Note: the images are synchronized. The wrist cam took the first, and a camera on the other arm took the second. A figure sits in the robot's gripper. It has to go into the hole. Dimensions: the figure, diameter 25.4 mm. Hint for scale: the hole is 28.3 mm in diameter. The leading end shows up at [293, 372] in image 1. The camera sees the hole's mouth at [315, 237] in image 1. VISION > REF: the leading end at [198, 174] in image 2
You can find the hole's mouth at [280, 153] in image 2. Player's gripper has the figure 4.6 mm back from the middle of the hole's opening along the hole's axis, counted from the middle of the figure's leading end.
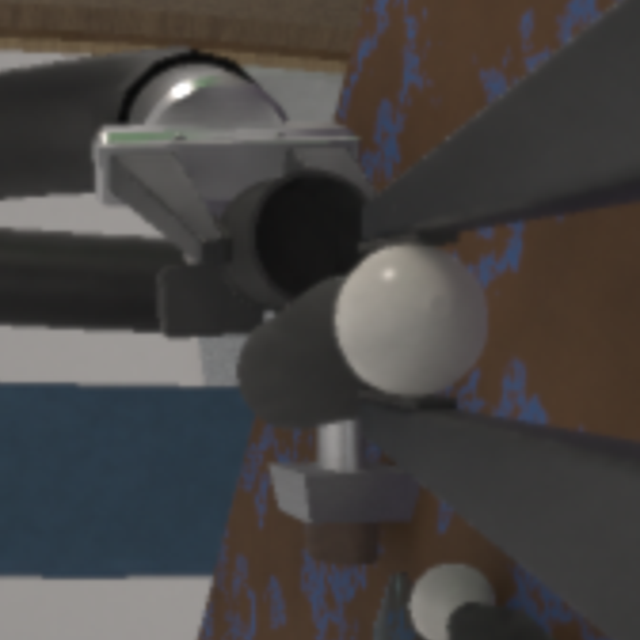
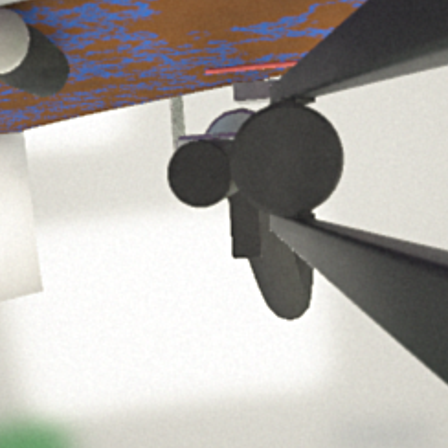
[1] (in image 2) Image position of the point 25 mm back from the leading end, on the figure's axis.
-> [214, 169]

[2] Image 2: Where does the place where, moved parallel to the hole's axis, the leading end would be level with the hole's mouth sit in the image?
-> [197, 176]

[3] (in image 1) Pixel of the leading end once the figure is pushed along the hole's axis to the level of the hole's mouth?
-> [287, 371]

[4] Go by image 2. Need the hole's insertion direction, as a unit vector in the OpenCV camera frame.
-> [0.02, 0.08, -1.00]

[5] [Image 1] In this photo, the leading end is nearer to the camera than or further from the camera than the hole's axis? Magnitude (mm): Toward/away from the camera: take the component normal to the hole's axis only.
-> 8 mm nearer

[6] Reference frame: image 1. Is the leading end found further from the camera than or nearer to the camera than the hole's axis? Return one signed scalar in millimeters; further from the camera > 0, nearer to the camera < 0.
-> -8

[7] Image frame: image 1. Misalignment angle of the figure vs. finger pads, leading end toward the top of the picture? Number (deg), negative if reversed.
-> -9

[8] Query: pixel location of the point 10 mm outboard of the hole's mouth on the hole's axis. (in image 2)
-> [279, 151]

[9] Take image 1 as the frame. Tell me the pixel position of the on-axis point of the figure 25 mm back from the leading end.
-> [325, 358]

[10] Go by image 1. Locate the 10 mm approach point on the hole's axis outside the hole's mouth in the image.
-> [329, 233]

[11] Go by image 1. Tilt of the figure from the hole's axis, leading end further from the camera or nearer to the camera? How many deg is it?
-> 1 deg further

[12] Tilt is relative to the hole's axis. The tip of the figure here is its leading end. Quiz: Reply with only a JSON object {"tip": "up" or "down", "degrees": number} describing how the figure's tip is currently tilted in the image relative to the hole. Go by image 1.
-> {"tip": "down", "degrees": 9}

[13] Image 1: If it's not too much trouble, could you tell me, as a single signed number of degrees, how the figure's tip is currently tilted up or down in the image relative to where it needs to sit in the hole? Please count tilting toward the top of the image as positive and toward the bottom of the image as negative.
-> -9°

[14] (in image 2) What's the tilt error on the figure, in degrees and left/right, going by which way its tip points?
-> 9° left
